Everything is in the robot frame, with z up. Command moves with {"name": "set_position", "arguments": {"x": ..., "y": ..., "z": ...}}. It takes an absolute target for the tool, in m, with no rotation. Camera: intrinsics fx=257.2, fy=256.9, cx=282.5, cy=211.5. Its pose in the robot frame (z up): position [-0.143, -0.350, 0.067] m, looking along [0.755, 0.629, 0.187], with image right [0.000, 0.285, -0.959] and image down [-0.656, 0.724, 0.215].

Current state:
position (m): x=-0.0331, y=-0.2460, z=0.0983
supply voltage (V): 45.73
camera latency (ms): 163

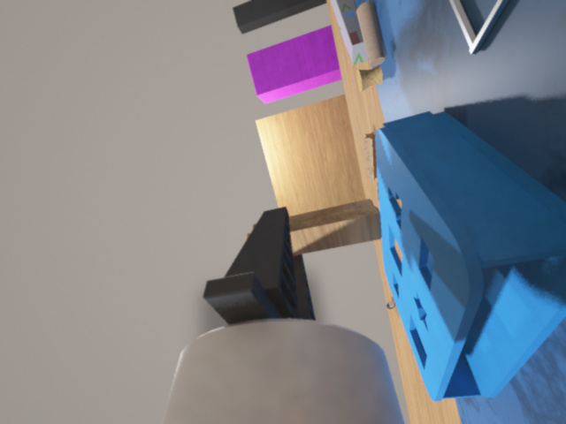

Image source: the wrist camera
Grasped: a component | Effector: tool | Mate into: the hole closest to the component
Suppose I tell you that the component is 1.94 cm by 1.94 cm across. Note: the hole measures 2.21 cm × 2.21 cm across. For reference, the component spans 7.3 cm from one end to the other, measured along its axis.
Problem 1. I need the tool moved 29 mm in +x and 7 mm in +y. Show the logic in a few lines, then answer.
Now at x=-0.0331, y=-0.2460, z=0.0983
Move by x=0.0290, y=0.0070, z=0.0000
x: -0.0331 + 0.0290 = -0.0041
y: -0.2460 + 0.0070 = -0.2390
z: 0.0983 + 0.0000 = 0.0983
Answer: {"name": "set_position", "arguments": {"x": -0.0041, "y": -0.2390, "z": 0.0983}}
